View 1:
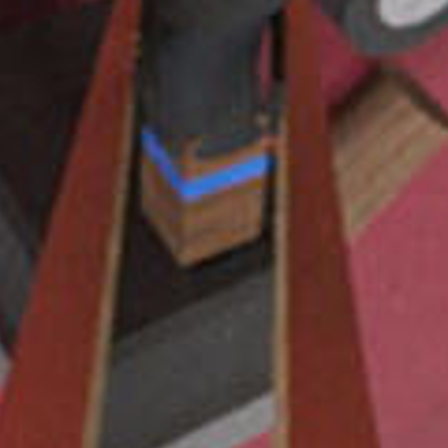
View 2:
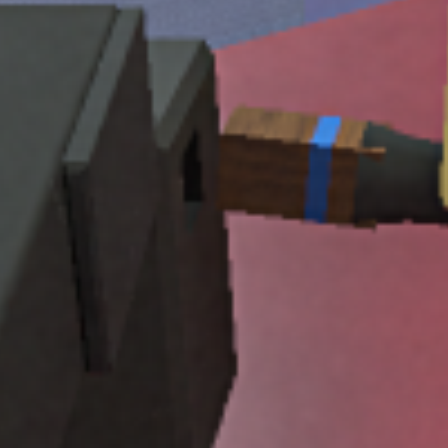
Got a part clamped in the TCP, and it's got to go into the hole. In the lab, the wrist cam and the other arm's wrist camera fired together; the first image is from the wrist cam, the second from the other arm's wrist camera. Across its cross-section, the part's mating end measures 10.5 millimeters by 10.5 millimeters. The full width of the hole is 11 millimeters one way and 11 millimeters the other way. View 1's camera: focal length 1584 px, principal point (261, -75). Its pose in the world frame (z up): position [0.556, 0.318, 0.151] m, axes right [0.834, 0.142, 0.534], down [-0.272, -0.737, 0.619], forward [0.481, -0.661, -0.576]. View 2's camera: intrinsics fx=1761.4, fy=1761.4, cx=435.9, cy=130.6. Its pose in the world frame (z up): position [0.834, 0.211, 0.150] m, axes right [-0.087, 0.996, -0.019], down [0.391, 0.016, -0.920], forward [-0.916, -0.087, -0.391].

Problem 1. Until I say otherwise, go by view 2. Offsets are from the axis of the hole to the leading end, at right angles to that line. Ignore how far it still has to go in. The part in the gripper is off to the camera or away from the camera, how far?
Away from the camera, 2 mm.
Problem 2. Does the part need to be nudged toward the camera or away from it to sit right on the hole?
Toward it
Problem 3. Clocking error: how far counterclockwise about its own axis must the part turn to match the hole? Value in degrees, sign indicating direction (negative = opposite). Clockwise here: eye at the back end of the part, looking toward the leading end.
3.2
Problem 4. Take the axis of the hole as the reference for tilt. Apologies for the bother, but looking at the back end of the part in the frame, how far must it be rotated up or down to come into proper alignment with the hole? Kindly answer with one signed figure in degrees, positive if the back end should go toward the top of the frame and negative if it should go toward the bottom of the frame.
+6.7°
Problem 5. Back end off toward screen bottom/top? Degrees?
Toward screen bottom, 6.7°
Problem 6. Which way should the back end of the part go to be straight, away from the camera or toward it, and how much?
Toward the camera, 2.0 degrees.
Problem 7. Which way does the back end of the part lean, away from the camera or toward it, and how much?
Away from the camera, 2.0 degrees.
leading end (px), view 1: (199, 223)
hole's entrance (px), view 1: (210, 220)
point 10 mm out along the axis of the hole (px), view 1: (218, 170)
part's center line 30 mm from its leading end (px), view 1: (211, 33)
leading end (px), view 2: (225, 156)
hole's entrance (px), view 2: (192, 180)
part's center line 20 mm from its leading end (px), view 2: (380, 176)
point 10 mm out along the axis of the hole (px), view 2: (271, 180)
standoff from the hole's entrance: 4 mm
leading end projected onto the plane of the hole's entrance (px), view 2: (196, 156)
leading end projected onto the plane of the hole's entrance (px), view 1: (196, 241)
